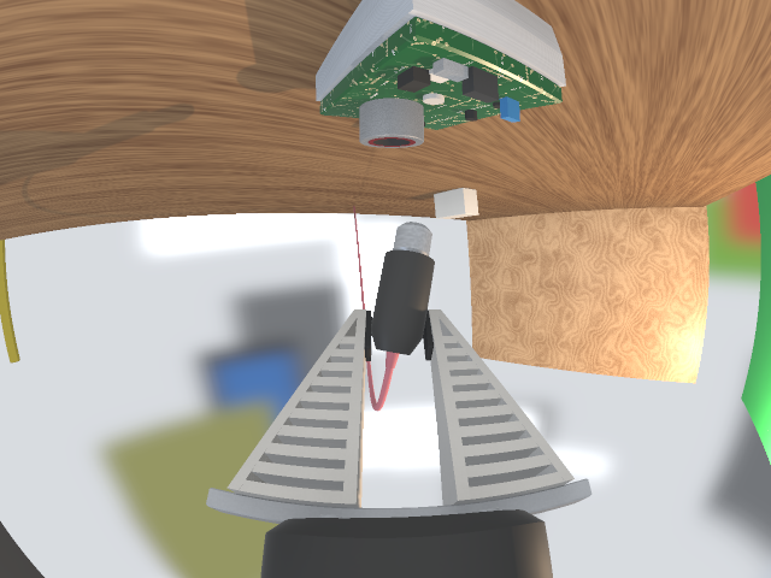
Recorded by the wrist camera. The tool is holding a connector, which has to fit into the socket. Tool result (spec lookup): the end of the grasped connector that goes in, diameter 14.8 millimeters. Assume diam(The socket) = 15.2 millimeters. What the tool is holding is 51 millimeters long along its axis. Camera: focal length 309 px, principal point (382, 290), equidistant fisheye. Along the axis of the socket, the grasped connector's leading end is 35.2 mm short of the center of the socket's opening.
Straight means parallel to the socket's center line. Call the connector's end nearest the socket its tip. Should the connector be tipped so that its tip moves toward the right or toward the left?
Its tip should move toward the left.

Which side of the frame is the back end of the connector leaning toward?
Left

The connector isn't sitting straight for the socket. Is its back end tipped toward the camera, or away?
Toward

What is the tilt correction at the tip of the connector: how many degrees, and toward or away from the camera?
27° toward the camera

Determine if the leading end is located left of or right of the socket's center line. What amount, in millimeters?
9.7 mm right

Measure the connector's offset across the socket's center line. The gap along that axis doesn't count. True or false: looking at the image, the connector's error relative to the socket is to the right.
True

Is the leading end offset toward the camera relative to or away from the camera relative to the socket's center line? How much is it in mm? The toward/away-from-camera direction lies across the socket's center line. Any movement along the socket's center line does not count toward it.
Unclear from this view: somewhere between 3.0 mm toward and 8.0 mm away. A closer look or another angle would help.
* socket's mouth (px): (391, 142)
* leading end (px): (415, 227)
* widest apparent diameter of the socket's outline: 37 px
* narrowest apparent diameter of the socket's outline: 7 px
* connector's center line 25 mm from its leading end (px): (405, 285)
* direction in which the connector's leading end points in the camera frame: [0.19, -0.96, 0.18]
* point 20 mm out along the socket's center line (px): (391, 190)
